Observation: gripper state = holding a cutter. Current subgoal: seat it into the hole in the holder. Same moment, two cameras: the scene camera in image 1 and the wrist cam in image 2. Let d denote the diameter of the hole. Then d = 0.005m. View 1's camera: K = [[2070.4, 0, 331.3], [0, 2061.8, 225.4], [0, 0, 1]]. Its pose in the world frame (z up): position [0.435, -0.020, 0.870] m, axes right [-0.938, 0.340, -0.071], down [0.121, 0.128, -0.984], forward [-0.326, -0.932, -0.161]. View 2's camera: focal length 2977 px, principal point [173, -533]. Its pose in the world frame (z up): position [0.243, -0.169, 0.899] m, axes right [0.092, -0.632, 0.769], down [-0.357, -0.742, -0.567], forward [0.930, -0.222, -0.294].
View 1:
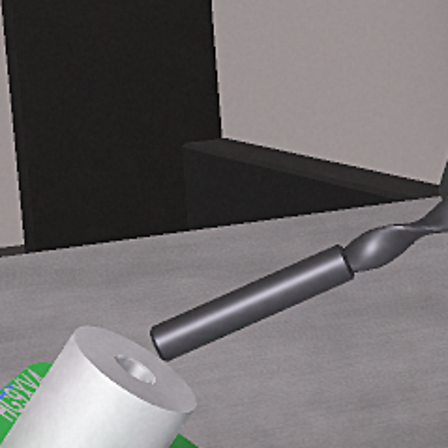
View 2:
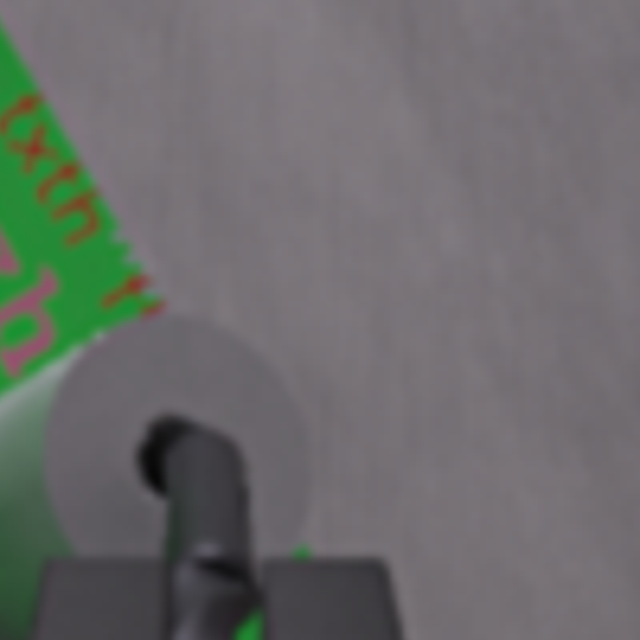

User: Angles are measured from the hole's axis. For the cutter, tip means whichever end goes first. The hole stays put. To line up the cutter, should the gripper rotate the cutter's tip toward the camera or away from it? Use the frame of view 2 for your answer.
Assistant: Rotate the tip 31° toward the camera.

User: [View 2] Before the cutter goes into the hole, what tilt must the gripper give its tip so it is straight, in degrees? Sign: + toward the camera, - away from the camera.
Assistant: +31°

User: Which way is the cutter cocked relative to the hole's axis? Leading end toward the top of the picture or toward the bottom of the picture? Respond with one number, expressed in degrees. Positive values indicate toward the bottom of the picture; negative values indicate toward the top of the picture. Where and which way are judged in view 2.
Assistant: -12

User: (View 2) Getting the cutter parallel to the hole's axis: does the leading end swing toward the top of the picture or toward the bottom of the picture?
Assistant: down

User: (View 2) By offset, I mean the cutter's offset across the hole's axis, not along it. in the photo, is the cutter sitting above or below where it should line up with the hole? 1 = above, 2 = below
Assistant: 2

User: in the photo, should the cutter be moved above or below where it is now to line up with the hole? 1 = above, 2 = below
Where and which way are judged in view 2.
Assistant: 1

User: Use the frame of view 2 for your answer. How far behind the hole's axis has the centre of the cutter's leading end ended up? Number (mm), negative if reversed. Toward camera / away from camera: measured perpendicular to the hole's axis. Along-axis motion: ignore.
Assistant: -0.4

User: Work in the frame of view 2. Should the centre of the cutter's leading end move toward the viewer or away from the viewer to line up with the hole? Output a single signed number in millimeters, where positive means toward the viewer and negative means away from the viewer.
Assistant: -0.4
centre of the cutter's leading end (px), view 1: [156, 345]
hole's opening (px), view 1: [135, 368]
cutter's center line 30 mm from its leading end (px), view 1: [393, 240]
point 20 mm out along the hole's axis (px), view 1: [228, 229]
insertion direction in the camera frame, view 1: [-0.55, 0.81, 0.21]
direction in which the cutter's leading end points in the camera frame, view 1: [-0.91, 0.41, 0.03]
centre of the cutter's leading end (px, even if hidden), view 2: [205, 467]
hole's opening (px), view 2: [180, 460]
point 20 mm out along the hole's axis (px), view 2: [329, 384]
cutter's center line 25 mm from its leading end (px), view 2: [211, 598]
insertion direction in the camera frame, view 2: [-0.38, 0.46, 0.80]
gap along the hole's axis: 3.4 mm
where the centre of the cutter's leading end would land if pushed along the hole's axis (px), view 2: [182, 479]
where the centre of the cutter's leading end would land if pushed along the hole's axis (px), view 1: [140, 369]

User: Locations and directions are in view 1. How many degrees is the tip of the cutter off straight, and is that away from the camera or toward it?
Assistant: 9°, toward the camera

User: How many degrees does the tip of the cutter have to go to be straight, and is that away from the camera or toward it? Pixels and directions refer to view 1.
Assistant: 9°, away from the camera
